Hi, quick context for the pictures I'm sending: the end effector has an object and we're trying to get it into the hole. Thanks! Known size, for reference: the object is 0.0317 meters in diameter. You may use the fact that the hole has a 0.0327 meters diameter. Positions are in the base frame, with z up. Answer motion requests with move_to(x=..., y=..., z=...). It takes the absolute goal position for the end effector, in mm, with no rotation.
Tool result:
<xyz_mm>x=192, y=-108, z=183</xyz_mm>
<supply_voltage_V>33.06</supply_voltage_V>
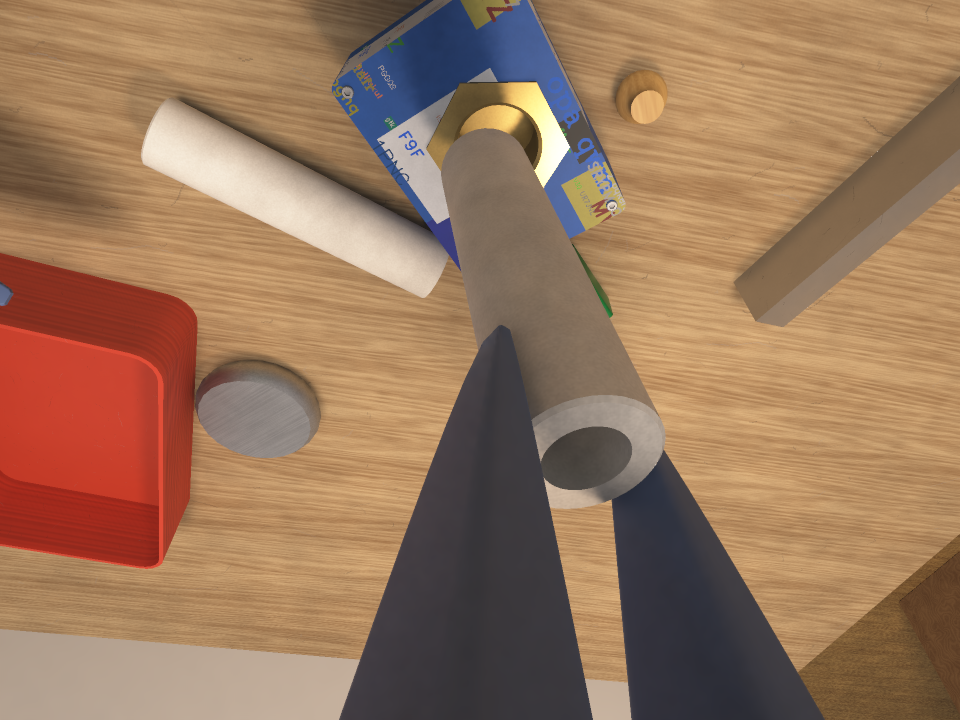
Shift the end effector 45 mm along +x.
move_to(x=237, y=-108, z=183)
